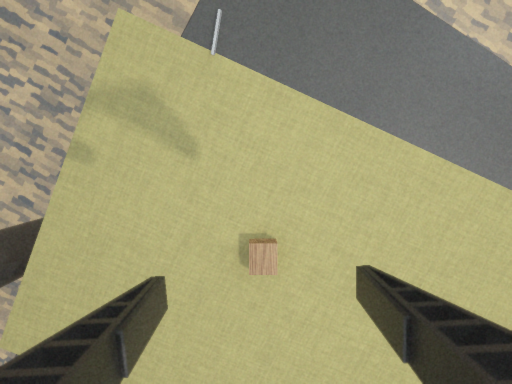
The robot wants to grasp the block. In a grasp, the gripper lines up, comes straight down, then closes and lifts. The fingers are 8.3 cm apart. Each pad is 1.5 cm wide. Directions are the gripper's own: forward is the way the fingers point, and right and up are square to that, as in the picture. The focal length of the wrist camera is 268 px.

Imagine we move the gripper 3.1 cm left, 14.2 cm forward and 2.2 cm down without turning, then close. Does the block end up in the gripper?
No

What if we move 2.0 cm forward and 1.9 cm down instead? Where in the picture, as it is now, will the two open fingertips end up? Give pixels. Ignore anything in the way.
[182, 307] and [341, 299]
